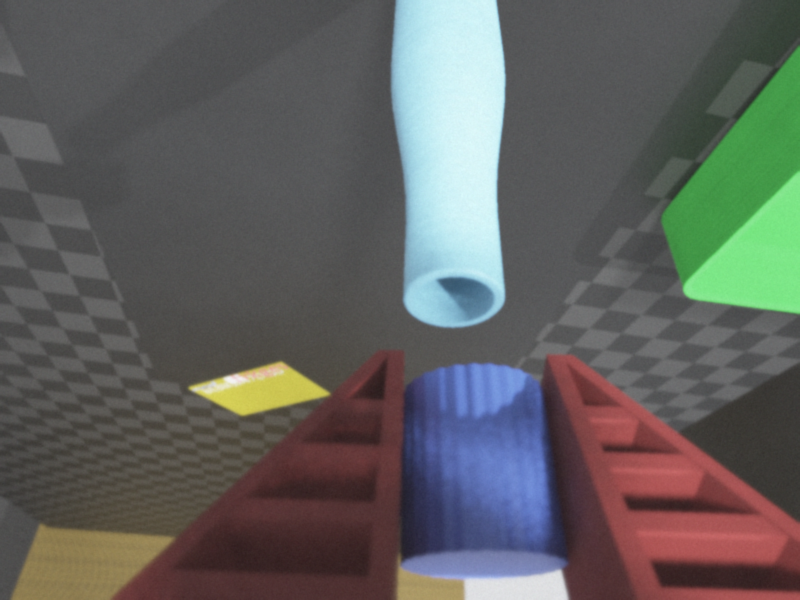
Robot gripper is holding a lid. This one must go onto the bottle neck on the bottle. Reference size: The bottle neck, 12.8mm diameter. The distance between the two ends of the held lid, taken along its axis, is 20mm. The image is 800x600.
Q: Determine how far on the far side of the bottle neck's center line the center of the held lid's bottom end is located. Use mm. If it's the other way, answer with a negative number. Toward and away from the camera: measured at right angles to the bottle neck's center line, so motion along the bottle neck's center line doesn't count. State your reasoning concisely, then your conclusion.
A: Leading end at [471, 396], bottle neck at [453, 301]
Gap along the axis ≈ 8.8 mm
Pushed straight on, it lands at [468, 339]
Its miss has a component of 38.5 px away from the camera
Scale that way ≈ 4.01 px/mm
Offset = 38.5 / 4.01 = 9.6 mm
Final answer: 9.6

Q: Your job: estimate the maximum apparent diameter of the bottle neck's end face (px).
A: 101 px

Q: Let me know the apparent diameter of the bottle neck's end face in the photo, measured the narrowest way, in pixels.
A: 57 px

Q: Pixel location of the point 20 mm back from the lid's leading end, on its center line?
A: [482, 562]

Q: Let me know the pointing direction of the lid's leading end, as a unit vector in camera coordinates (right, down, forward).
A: [0.01, -0.82, 0.57]

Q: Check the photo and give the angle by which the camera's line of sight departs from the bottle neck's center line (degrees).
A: 55°
